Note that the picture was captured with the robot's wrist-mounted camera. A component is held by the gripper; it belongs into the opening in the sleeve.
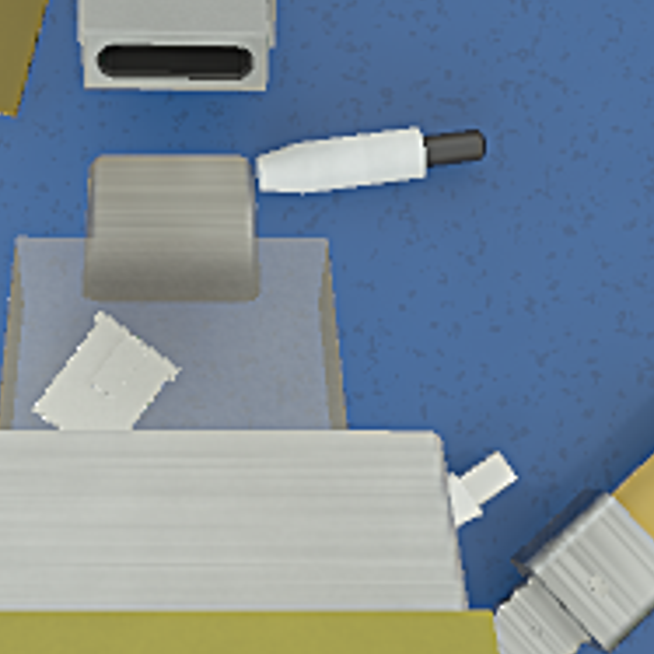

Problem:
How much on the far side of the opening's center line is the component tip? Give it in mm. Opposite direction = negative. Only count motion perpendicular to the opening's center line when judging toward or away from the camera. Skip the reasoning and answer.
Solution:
0.9
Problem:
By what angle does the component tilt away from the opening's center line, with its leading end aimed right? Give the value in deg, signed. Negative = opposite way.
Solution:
-1
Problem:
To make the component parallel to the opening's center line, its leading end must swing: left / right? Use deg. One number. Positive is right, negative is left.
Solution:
1
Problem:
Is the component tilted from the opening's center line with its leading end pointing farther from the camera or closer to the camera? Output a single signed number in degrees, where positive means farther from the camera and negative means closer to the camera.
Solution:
-13
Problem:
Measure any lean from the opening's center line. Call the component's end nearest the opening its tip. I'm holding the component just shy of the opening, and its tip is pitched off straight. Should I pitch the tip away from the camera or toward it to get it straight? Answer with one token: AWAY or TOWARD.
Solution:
AWAY
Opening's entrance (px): [175, 62]
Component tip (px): [171, 165]
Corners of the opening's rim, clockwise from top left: [102, 48], [248, 50], [247, 76], [103, 73]
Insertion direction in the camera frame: [0.01, -0.59, 0.81]
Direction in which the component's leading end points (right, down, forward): [-0.01, -0.76, 0.65]
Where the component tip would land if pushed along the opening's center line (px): [174, 68]
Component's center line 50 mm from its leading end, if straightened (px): [161, 448]
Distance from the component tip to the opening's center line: 0.9 mm
